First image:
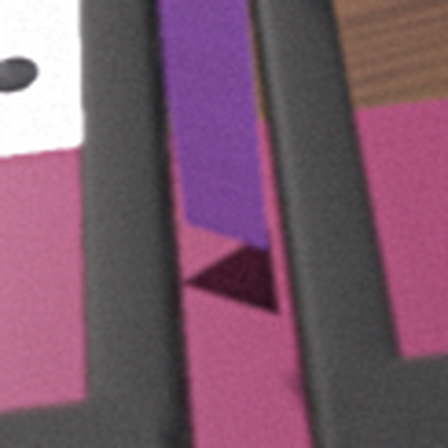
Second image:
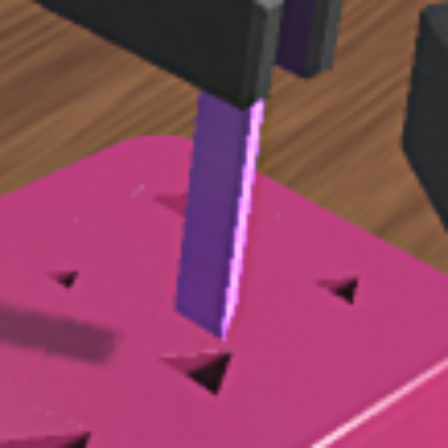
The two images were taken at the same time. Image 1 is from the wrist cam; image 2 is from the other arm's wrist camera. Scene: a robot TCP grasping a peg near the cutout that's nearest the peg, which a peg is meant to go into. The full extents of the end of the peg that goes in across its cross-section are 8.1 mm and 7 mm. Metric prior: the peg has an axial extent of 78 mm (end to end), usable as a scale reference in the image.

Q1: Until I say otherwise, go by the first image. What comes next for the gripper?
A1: It's lined up and straight, so push it straight in.
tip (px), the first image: (237, 217)
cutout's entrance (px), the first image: (243, 275)
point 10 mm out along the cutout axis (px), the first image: (236, 203)
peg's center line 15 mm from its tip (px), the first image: (225, 100)
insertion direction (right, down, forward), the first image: [0.04, 0.78, 0.62]
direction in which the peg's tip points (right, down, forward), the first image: [0.04, 0.78, 0.63]
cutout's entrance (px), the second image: (202, 367)
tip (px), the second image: (210, 318)
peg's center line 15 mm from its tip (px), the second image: (223, 217)
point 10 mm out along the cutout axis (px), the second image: (211, 304)
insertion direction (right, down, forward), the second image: [-0.03, 0.84, 0.54]
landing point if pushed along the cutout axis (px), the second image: (203, 368)
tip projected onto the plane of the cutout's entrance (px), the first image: (243, 274)
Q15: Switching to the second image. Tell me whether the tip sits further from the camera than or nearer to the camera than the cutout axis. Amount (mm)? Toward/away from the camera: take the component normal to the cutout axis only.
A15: 0.1 mm nearer
